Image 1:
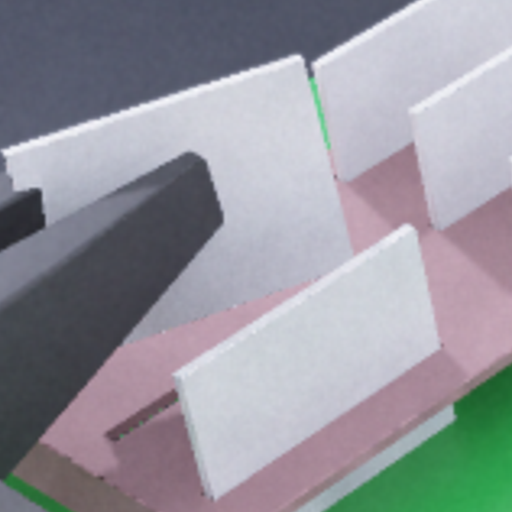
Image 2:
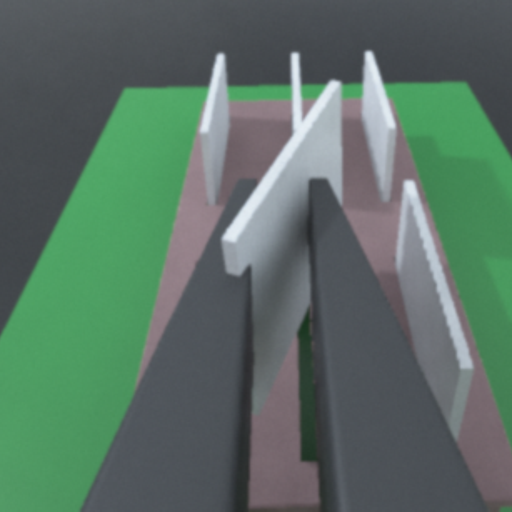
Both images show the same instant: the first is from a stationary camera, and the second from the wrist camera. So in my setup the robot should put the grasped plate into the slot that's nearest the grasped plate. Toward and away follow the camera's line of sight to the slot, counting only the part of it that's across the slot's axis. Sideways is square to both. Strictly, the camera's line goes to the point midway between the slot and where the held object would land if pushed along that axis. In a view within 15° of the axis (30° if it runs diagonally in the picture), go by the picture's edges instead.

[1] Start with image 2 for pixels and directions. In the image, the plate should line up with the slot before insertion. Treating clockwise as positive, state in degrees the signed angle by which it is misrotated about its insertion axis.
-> +22°

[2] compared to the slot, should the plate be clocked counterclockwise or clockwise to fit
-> counterclockwise

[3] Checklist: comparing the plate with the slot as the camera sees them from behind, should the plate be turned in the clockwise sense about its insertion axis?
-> No

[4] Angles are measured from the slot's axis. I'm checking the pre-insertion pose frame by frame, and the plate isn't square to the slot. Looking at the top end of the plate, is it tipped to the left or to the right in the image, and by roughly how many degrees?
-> To the left, about 2°

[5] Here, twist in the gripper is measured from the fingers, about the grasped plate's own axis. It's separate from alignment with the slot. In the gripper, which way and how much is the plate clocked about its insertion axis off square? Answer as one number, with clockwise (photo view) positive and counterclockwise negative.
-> 22°

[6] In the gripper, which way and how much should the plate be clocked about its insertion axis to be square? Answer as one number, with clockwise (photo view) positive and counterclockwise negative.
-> -22°
